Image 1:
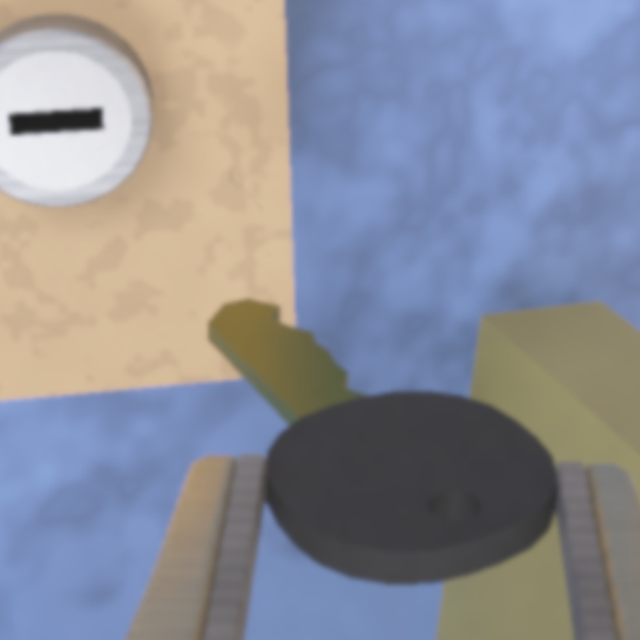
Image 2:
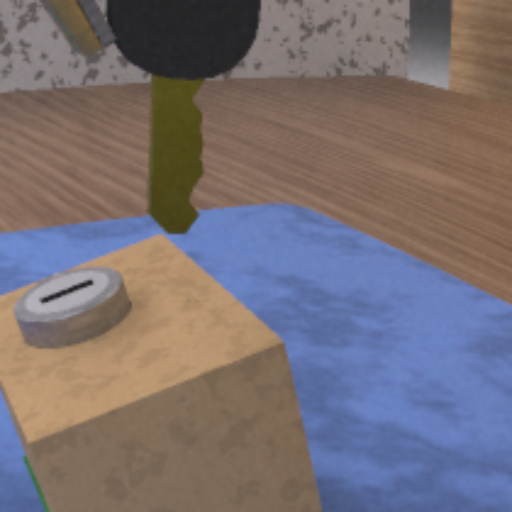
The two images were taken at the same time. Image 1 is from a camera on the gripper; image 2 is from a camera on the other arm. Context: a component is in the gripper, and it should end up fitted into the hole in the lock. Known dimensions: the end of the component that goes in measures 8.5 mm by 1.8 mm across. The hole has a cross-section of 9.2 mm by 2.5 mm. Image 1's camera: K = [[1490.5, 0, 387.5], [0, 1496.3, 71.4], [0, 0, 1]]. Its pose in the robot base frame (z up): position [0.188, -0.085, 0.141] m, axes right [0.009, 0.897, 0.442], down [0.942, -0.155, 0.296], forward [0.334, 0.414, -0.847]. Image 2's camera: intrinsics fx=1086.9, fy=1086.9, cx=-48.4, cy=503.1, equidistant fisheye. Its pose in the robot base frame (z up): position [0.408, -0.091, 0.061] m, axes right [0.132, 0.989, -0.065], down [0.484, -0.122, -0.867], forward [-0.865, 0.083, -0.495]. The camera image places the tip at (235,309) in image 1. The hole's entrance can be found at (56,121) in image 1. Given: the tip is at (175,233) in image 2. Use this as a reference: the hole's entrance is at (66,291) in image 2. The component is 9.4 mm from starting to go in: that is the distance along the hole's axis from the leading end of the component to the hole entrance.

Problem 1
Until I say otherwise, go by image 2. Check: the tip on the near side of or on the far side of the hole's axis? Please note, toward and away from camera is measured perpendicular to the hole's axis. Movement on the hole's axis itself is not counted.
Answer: near side
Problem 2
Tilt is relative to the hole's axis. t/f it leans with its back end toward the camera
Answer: false
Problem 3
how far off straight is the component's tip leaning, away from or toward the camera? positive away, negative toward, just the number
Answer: -5°
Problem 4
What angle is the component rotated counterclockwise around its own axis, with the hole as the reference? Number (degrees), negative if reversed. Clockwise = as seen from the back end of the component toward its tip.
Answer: -1
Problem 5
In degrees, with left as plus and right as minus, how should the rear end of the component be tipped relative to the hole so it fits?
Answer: +20°
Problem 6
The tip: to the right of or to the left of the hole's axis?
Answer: right
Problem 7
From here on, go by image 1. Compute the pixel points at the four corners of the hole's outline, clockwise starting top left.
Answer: (7,112), (103,106), (104,130), (9,136)
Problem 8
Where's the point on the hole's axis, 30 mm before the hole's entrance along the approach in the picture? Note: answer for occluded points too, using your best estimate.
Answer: (38,257)
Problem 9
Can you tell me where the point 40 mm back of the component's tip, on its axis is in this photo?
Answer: (449,517)
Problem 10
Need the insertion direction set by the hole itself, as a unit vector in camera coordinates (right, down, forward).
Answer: [-0.16, -0.33, 0.93]
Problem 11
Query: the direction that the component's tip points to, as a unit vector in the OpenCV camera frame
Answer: [-0.49, -0.26, 0.83]
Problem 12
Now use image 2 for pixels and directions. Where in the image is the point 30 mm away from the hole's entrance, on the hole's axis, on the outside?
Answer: (5,123)
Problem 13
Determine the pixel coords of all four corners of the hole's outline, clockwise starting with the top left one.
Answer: (39,299), (90,279), (94,284), (42,304)
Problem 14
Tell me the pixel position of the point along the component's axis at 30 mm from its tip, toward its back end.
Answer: (183,31)
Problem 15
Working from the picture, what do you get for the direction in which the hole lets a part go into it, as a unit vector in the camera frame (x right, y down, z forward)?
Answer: [0.35, 0.79, 0.50]
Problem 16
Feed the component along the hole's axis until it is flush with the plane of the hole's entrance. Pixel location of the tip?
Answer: (191,288)
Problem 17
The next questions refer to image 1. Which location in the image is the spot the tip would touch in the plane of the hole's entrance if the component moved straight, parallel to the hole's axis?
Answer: (230,266)
